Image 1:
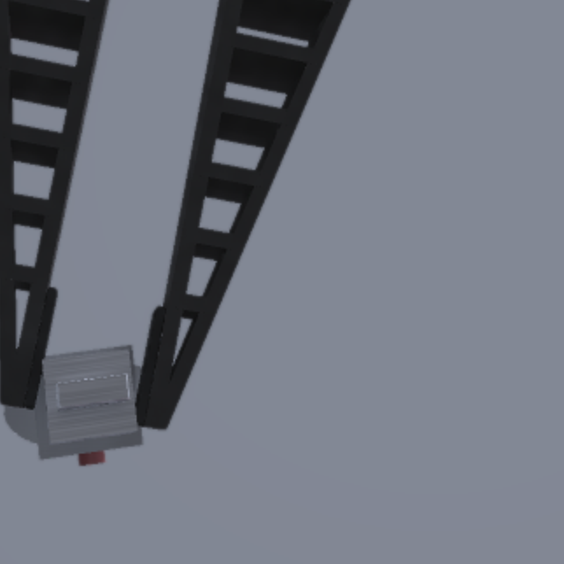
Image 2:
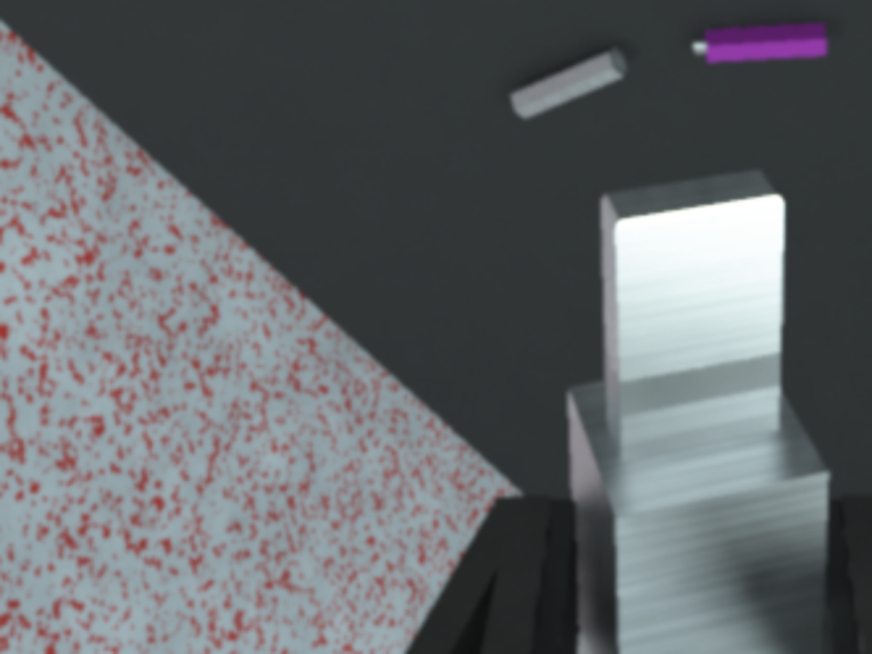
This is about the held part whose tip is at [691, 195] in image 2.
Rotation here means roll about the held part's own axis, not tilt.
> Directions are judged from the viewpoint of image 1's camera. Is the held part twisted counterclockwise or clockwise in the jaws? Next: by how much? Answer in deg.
counterclockwise, 17.1°
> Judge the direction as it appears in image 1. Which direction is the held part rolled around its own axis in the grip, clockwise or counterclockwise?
counterclockwise
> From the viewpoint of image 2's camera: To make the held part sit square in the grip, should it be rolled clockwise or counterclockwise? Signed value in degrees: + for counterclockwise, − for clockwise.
-17.1
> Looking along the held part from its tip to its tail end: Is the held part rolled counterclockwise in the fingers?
yes
